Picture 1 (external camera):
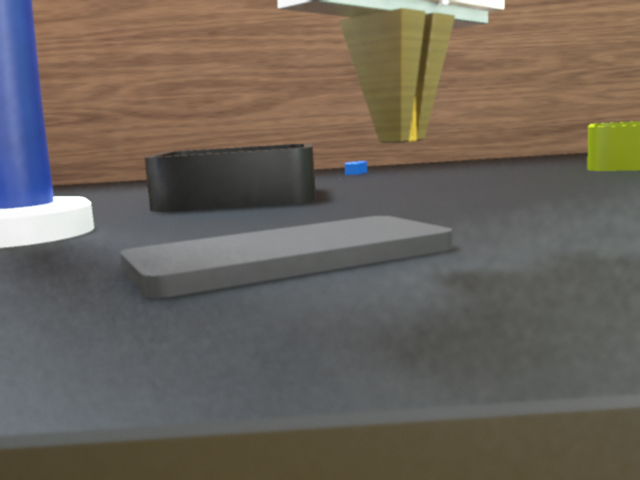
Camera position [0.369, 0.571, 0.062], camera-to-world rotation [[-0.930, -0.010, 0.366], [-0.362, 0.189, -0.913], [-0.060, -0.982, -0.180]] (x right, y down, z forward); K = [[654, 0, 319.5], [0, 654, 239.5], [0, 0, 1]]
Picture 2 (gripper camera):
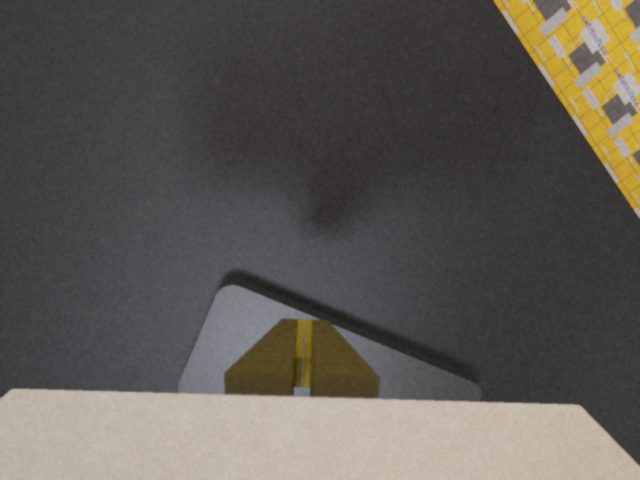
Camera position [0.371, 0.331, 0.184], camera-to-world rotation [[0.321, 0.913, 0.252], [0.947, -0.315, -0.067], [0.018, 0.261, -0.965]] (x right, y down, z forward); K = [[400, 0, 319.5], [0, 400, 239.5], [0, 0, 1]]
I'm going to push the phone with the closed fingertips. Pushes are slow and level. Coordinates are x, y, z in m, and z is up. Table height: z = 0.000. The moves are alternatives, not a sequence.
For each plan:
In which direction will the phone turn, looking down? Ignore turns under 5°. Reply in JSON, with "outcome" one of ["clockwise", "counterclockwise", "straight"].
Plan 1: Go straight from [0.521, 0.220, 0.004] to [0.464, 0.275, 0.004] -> {"outcome": "clockwise"}
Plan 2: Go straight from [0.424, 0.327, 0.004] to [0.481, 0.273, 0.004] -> {"outcome": "counterclockwise"}
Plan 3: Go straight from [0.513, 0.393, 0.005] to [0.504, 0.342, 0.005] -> {"outcome": "clockwise"}
